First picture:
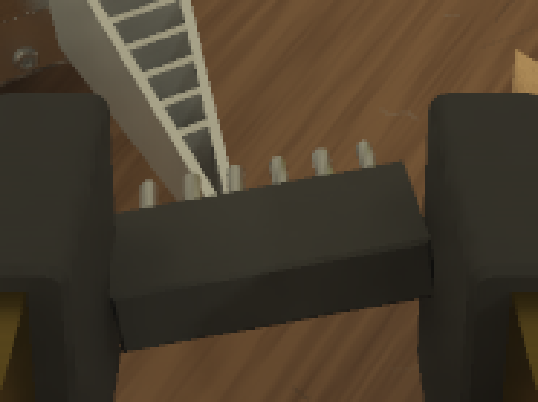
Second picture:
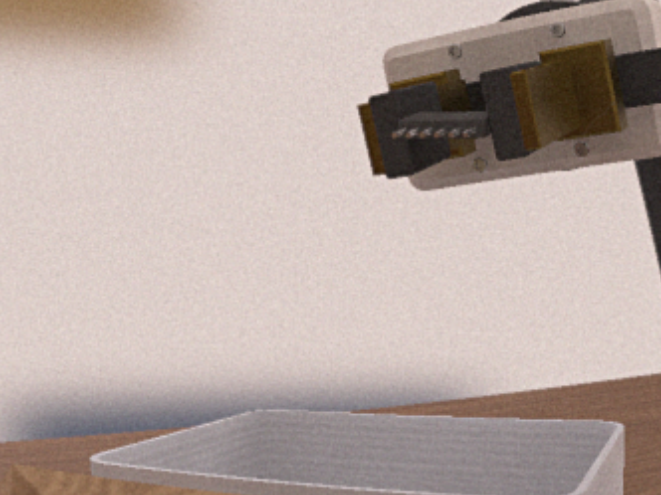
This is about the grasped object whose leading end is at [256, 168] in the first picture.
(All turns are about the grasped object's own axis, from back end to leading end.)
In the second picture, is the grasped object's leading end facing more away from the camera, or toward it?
toward
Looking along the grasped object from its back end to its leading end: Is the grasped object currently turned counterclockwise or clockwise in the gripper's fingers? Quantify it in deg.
counterclockwise, 10°
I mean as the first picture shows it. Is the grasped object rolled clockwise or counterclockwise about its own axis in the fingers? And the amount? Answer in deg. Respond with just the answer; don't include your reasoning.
counterclockwise, 10°
